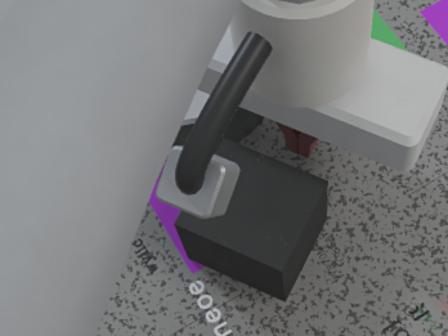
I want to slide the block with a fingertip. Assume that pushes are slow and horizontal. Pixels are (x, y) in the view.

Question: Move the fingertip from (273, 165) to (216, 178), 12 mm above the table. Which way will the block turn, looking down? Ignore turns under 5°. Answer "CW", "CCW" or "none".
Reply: CCW

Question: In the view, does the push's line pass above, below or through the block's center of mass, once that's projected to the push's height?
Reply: Above it

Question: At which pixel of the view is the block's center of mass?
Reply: (255, 221)
